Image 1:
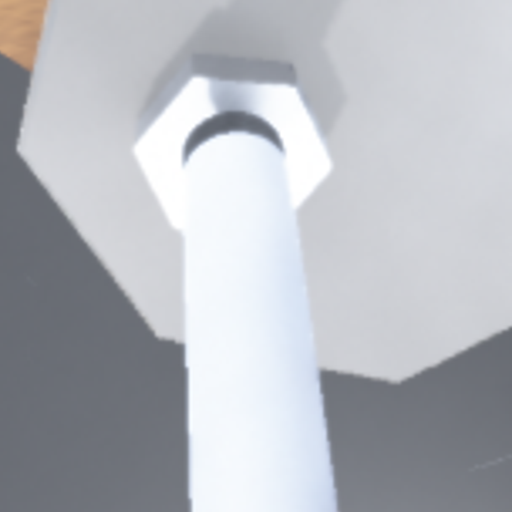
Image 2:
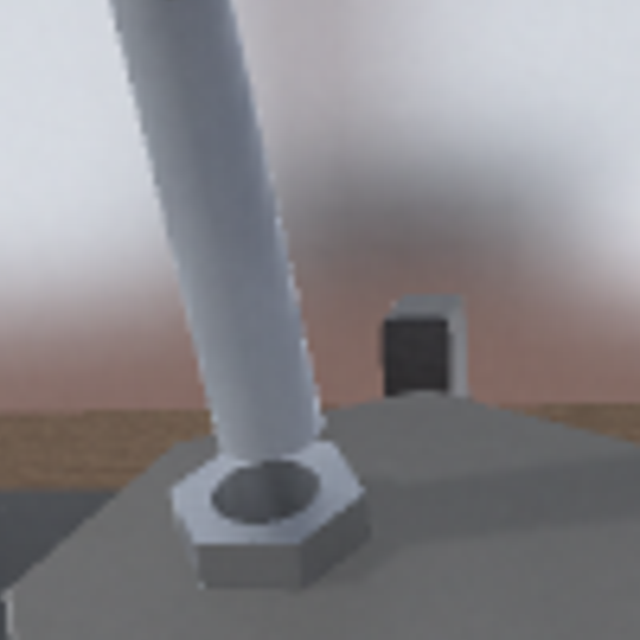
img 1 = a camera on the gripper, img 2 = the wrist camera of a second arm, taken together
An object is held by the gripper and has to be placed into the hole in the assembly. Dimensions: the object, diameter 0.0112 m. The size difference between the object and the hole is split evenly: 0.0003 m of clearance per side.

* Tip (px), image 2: [270, 430]
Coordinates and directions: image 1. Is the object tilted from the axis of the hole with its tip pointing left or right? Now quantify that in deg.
Left, 0.9°
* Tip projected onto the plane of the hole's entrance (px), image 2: [280, 486]
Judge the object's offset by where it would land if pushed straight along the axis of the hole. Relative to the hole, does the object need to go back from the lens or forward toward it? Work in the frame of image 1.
Back from the lens, 2 mm.
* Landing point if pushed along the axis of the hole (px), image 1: [234, 144]
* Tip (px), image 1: [236, 179]
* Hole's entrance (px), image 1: [233, 158]
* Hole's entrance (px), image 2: [265, 491]
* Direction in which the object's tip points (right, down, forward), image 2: [0.23, 0.74, 0.64]
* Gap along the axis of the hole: 7 mm
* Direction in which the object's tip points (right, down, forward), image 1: [-0.09, -0.44, 0.89]
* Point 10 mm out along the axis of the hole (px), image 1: [236, 207]
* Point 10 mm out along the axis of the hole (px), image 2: [250, 412]
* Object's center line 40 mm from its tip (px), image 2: [192, 90]
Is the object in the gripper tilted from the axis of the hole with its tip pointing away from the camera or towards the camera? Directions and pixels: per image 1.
Towards
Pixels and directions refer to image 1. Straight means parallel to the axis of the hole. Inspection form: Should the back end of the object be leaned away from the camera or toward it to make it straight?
The back end should be leaned 2.2° toward the camera.
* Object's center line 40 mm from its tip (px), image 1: [259, 450]
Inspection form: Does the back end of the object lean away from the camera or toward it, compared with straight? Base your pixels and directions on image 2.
The back end leans 1.7° toward the camera.
